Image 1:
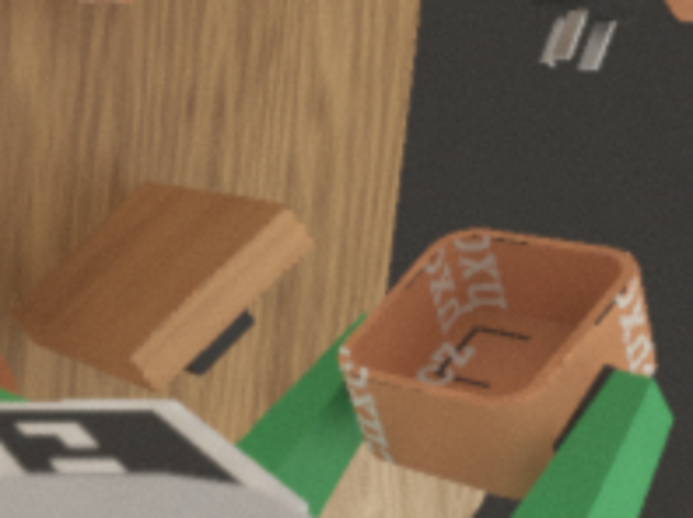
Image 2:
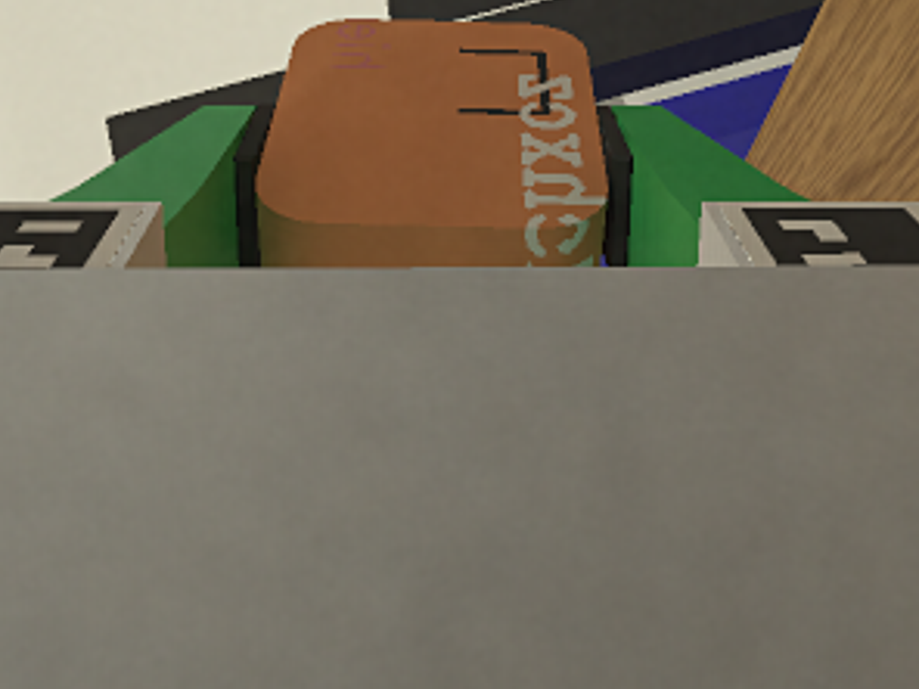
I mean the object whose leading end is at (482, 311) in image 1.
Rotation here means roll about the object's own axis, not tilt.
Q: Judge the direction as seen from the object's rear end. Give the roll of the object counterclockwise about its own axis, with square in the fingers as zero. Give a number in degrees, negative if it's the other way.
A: -2
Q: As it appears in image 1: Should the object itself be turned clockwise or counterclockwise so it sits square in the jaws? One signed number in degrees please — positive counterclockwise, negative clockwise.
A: -2
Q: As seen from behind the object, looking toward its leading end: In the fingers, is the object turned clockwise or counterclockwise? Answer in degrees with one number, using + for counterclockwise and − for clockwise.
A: -2
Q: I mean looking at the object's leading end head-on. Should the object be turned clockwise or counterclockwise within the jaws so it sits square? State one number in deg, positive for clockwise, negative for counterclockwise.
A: 2
